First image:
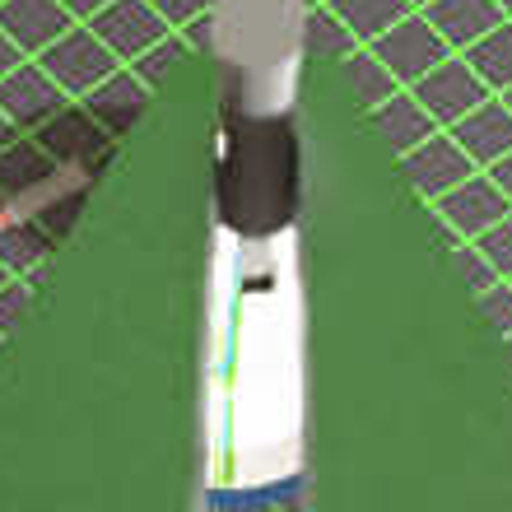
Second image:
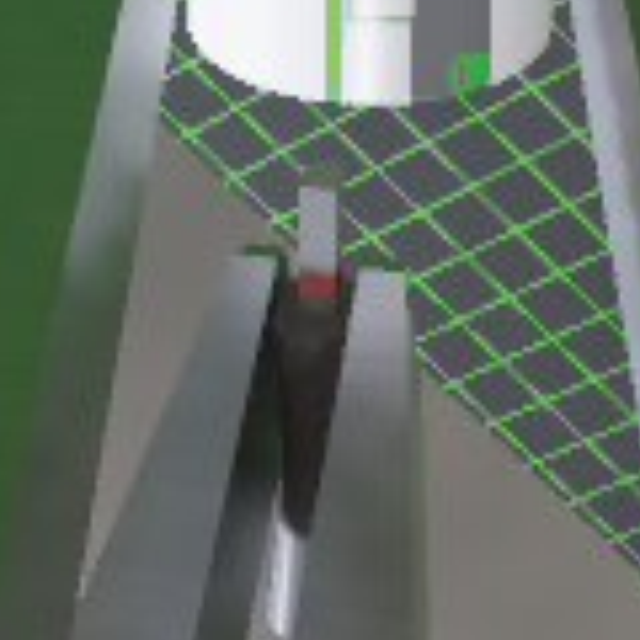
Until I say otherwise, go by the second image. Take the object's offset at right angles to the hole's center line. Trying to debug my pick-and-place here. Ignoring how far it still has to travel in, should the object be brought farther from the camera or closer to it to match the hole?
Farther
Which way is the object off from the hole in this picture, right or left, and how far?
Left, 0.6 mm
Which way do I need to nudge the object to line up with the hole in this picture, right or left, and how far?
Right, 0.6 mm
